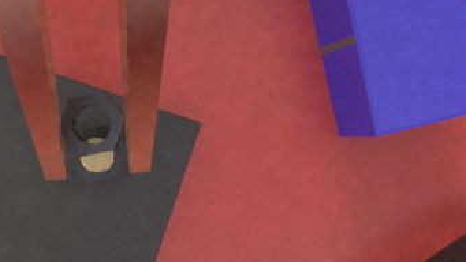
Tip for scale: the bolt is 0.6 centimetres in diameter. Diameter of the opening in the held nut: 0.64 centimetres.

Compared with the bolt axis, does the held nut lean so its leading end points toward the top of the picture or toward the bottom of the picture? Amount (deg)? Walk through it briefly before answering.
Leading end at (94, 124)
10 mm back along its center line: (87, 124)
If it were straight, that would be at (94, 123)
The difference has a component of 0.6 px toward the bottom of the picture
At about 6.44 px/mm, that's 0.6 / 6.44 = 0.1 mm
Its rear end leans asin(0.1 / 10) = 1° that way, so its leading end points toward the top of the picture
Answer: up, 1°

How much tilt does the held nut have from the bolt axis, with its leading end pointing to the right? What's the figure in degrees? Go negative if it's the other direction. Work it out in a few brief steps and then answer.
Leading end at (94, 124)
10 mm back along its center line: (87, 124)
If it were straight, that would be at (94, 123)
The difference has a component of 7.0 px to the left
At about 6.44 px/mm, that's 7.0 / 6.44 = 1.1 mm
Its rear end leans asin(1.1 / 10) = 6° that way, so its leading end points to the right
Answer: 6

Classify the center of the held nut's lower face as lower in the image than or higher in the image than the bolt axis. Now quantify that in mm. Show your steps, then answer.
Leading end at (94, 124), bolt at (97, 155)
Gap along the axis ≈ 1.7 mm
Pushed straight on, it lands at (94, 124)
Its miss has a component of 30.3 px toward the top of the picture
Scale that way ≈ 5.91 px/mm
Offset = 30.3 / 5.91 = 5.1 mm
Answer: higher, 5.1 mm

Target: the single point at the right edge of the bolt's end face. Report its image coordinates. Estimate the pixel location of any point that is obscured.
(114, 155)

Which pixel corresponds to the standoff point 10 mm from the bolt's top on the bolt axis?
(97, 156)

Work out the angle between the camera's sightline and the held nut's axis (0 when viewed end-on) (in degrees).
6°

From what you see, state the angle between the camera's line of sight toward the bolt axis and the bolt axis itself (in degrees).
1°

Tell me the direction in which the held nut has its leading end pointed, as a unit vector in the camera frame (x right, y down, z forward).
[0.05, -0.09, 1.00]

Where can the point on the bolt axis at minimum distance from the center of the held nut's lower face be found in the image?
(97, 155)
